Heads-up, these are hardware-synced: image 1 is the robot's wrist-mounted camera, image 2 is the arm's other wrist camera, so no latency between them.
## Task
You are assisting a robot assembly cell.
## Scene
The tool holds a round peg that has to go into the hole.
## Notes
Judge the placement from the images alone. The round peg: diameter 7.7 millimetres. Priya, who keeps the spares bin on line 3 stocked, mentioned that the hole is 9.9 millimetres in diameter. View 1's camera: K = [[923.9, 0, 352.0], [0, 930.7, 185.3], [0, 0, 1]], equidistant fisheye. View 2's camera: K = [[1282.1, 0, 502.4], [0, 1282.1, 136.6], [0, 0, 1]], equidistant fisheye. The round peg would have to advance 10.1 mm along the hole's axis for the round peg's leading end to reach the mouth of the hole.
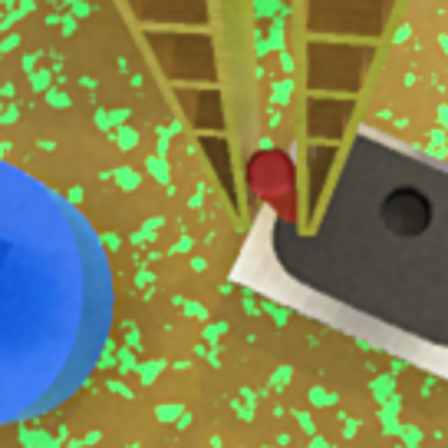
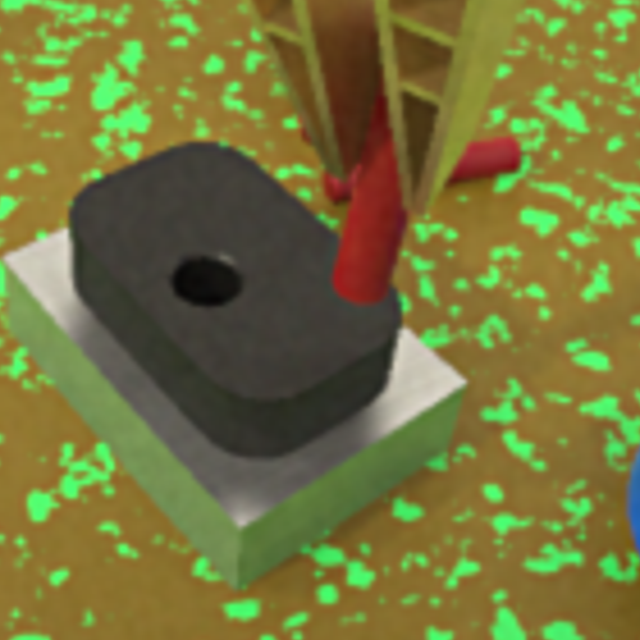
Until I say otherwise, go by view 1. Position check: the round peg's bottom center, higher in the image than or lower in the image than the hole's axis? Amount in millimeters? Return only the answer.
Lower, 0.1 mm
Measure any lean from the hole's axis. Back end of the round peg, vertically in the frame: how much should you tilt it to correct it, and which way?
2.8°, up
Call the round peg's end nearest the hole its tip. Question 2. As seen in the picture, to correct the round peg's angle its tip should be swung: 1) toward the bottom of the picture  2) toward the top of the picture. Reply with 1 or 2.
1
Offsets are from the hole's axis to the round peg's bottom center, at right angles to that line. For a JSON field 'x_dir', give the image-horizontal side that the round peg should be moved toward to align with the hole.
right
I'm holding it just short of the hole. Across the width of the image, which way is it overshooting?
To the left.
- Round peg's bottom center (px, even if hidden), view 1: (294, 203)
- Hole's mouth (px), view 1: (406, 210)
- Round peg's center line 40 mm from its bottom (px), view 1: (269, 171)
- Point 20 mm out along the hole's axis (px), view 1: (414, 193)
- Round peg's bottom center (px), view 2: (359, 288)
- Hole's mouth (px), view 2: (206, 278)
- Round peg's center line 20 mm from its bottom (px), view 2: (389, 172)
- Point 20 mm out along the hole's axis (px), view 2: (213, 172)
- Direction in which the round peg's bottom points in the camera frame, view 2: [-0.25, 0.78, 0.57]
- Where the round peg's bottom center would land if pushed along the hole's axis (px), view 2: (350, 339)
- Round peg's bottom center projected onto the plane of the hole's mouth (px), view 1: (296, 211)
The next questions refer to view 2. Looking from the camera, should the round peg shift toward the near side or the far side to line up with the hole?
Far side
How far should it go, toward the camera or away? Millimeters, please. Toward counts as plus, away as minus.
-8.1 mm
